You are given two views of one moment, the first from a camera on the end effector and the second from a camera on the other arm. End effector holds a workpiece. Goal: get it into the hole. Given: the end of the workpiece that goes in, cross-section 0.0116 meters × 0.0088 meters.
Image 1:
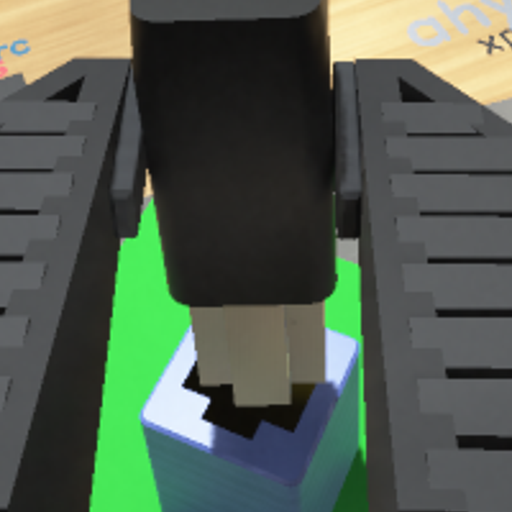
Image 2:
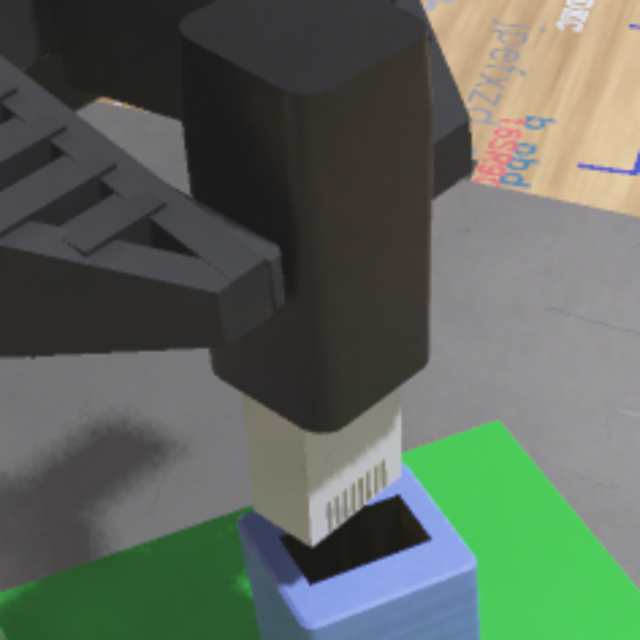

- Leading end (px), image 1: (264, 354)
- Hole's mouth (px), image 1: (252, 378)
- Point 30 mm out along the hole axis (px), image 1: (231, 182)
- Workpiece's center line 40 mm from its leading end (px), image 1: (232, 19)
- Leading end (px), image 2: (328, 495)
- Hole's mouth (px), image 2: (355, 538)
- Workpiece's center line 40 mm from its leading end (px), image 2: (308, 91)
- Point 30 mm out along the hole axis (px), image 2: (319, 264)
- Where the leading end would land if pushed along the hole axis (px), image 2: (335, 543)
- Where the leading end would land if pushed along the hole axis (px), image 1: (267, 388)
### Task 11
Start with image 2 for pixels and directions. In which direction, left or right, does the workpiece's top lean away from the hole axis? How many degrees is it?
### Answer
Right, 4°
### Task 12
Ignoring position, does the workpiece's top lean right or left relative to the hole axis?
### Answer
Right
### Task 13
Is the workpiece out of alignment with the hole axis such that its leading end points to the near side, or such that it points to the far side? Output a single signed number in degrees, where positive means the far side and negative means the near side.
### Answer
3
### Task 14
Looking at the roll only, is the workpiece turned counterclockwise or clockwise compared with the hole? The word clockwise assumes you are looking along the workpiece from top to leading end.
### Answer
Counterclockwise
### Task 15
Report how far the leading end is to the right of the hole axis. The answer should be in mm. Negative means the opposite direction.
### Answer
-1.8
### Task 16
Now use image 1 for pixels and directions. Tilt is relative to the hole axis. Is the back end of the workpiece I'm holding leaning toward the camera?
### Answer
No.
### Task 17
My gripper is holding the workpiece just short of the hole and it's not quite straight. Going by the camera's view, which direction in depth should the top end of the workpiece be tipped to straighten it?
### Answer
Toward the camera
